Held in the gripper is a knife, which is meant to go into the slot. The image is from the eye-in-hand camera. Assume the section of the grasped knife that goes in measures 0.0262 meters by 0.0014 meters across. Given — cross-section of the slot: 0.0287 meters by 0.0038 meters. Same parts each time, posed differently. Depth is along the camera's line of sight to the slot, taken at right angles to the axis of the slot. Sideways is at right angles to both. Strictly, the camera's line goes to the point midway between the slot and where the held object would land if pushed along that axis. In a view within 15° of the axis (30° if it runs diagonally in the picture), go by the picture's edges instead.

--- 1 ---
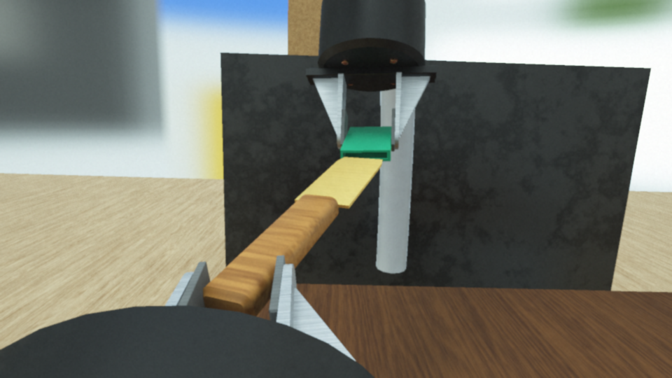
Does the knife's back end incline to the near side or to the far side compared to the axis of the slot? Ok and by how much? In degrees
3.8° to the far side
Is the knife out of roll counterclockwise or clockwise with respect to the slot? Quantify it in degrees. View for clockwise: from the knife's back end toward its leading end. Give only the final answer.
0.0°
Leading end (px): (363, 158)

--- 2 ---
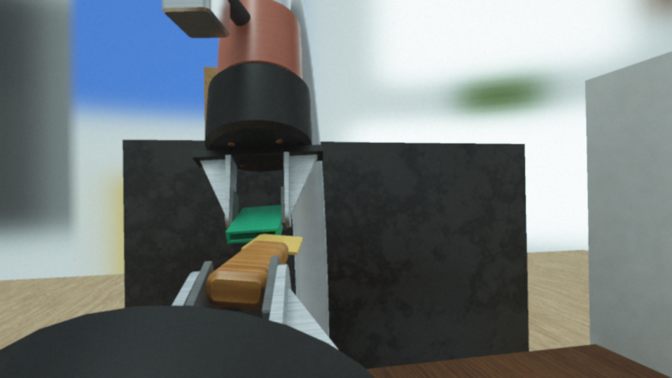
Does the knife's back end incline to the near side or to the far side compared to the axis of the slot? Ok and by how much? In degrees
10.3° to the near side
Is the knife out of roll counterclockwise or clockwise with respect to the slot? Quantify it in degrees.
8.8° clockwise
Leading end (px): (282, 236)

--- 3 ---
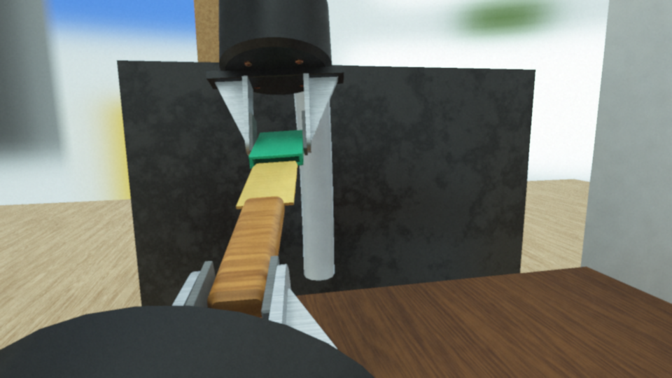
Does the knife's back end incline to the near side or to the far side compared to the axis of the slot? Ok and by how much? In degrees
0.1° to the far side
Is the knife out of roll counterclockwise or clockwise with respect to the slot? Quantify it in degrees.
0.0°
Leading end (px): (276, 162)

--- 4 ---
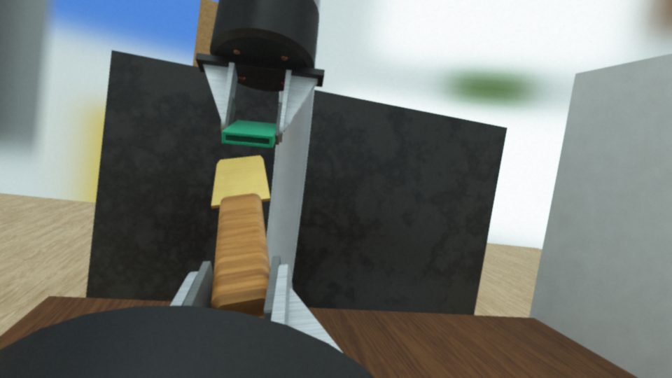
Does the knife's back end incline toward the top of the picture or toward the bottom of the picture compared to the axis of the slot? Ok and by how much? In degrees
6.9° down
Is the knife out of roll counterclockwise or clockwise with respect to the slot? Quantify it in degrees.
9.6° counterclockwise
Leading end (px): (240, 158)

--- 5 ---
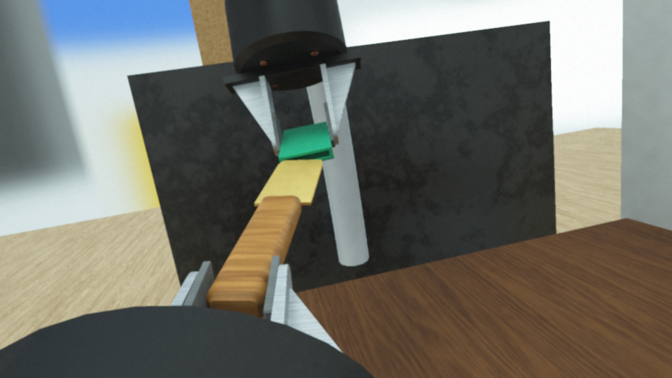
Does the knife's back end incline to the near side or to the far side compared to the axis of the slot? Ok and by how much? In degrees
0.9° to the near side
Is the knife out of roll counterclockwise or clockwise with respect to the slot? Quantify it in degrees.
8.3° clockwise
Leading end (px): (302, 160)

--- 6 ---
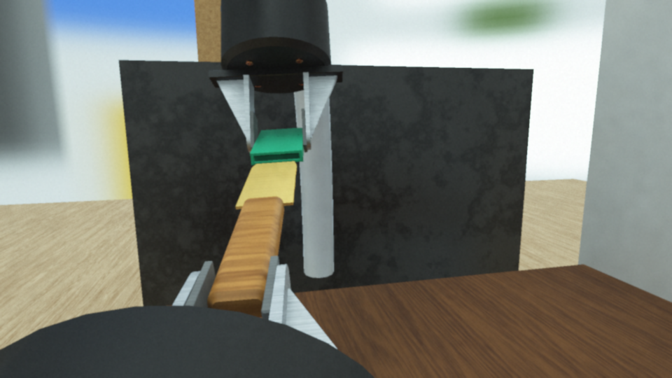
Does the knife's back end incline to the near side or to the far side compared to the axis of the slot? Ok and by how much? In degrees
0.0°
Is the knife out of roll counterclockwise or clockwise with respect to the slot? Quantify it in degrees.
0.0°
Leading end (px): (275, 163)

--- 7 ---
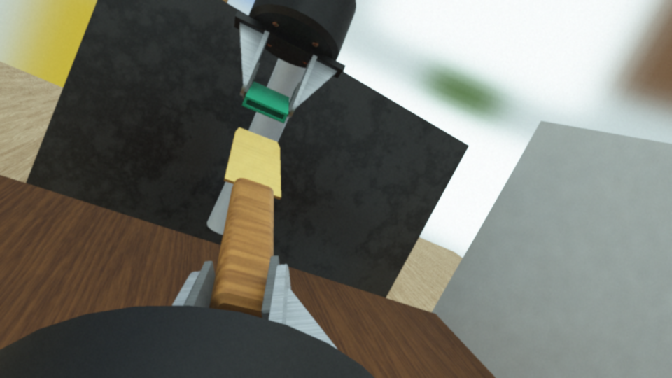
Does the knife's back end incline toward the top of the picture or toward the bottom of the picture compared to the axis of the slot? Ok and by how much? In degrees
5.9° down
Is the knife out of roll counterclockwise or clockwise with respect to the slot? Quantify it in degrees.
0.1° clockwise
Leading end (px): (258, 135)

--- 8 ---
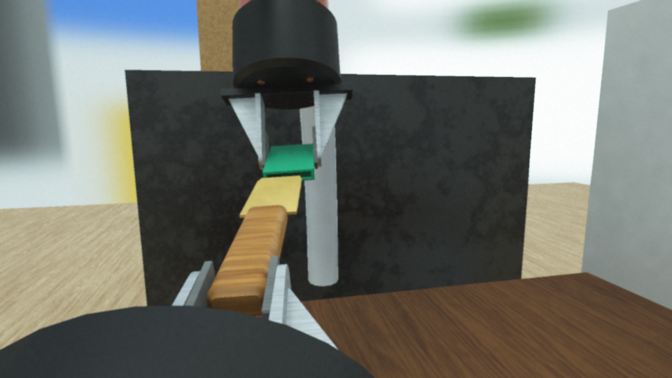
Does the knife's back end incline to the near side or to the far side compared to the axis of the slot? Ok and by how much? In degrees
3.6° to the near side
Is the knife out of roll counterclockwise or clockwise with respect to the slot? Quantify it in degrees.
0.0°
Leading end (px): (280, 177)
